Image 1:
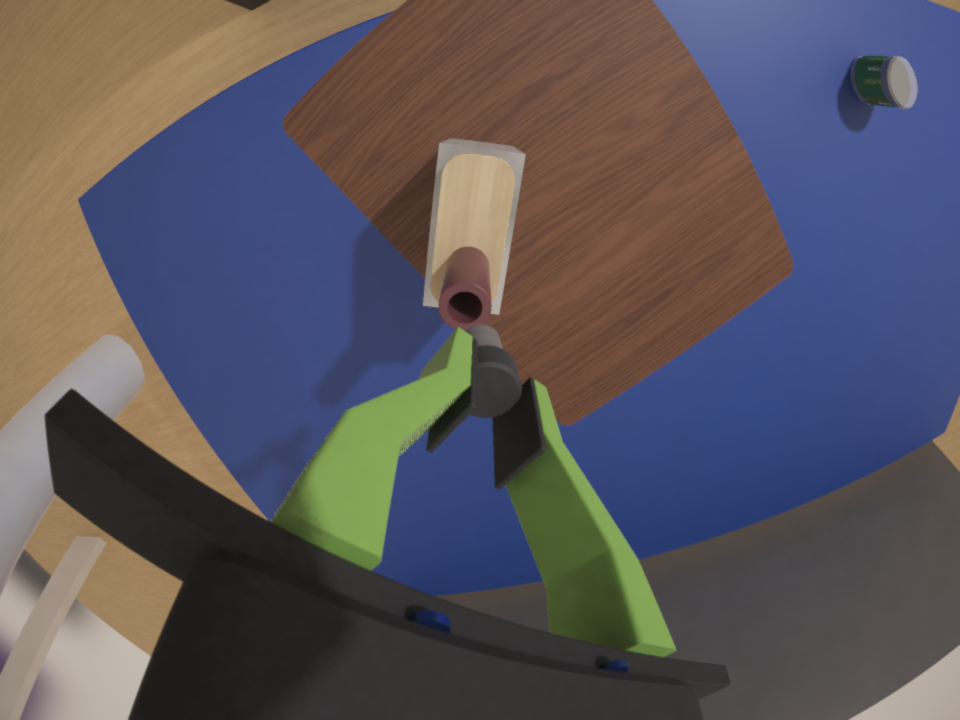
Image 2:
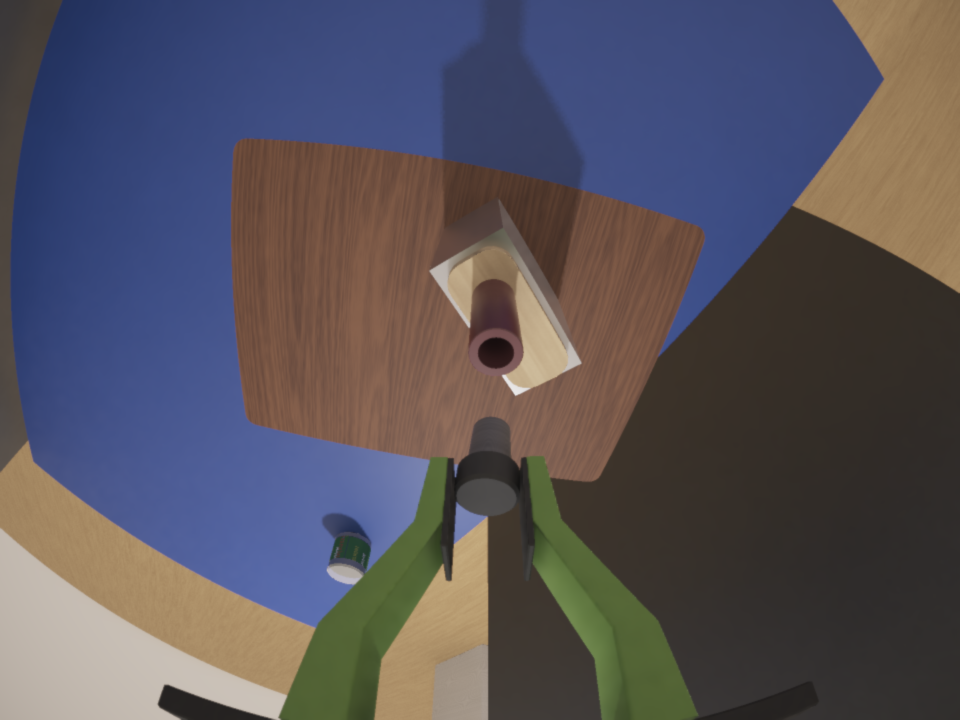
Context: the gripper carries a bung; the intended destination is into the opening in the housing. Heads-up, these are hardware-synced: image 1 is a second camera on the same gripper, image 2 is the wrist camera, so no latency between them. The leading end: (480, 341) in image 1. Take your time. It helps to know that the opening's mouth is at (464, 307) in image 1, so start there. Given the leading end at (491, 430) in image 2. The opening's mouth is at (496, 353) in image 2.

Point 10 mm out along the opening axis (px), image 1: (464, 318)
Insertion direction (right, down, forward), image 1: [0.00, -0.51, 0.86]
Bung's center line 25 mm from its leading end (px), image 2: (487, 489)
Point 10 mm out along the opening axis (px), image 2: (496, 367)
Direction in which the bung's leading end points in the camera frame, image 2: [0.07, -0.54, 0.84]
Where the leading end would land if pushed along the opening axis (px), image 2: (490, 369)
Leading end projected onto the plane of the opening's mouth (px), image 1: (480, 297)
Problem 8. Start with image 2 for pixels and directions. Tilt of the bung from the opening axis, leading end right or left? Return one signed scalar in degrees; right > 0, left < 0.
4
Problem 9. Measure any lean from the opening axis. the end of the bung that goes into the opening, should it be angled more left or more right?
left
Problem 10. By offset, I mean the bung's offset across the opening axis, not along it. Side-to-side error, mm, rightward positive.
-2 mm
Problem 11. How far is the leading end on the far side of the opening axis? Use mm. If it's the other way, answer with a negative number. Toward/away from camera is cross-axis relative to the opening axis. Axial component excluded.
7
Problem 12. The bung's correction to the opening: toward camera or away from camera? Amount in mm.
Toward camera, 7 mm.
